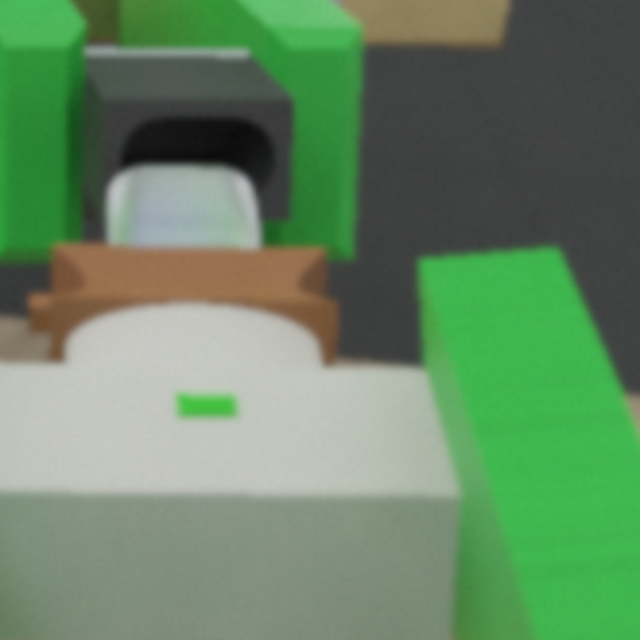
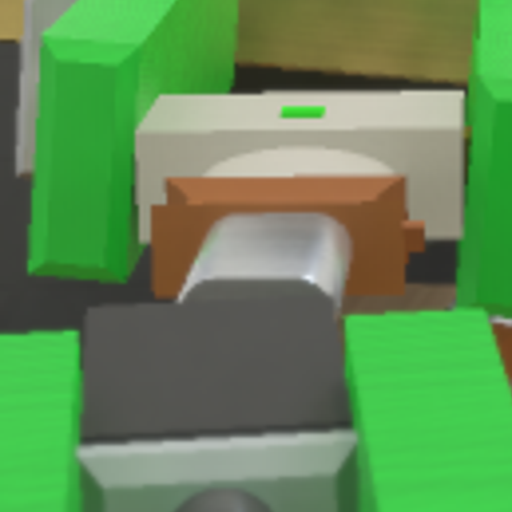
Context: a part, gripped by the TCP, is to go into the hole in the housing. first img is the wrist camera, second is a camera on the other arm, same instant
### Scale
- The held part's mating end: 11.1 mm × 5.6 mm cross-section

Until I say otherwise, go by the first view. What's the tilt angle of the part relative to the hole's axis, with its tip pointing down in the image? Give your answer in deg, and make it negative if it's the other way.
-7

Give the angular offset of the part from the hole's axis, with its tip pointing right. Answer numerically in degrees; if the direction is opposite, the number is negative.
7

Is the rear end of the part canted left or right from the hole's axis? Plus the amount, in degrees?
left, 7°

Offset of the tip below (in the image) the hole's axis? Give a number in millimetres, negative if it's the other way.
1

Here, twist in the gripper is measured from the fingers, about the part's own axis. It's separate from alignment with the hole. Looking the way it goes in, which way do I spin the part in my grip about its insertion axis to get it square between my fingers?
Counterclockwise

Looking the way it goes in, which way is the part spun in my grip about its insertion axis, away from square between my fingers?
Clockwise

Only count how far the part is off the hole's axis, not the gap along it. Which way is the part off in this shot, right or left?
It's off to the left.

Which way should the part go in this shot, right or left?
It should go right.

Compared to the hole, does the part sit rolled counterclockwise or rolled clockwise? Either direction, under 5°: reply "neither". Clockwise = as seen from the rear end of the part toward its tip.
neither

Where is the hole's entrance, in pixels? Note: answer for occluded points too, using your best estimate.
(198, 160)

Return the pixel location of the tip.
(180, 200)

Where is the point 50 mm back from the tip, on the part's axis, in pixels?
(204, 492)

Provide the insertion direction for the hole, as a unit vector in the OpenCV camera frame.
[-0.17, -0.23, 0.96]

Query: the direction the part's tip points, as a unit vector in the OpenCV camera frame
[-0.06, -0.35, 0.94]

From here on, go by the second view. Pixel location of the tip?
(255, 315)

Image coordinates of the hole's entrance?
(213, 372)

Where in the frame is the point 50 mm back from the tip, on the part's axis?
(305, 166)

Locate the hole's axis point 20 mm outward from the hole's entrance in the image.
(207, 263)

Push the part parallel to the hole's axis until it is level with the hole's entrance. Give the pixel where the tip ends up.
(262, 379)

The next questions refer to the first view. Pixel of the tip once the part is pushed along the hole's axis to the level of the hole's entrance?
(160, 168)
